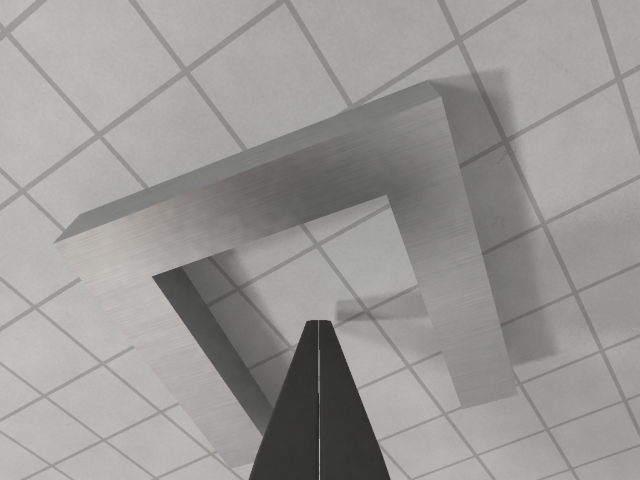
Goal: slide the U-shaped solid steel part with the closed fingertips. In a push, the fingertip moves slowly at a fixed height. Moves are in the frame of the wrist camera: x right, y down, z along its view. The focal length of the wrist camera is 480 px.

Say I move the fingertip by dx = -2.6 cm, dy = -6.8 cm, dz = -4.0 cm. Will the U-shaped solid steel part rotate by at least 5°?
No

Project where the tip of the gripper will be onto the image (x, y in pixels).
(202, 55)

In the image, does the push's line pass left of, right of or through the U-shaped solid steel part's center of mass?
Through it
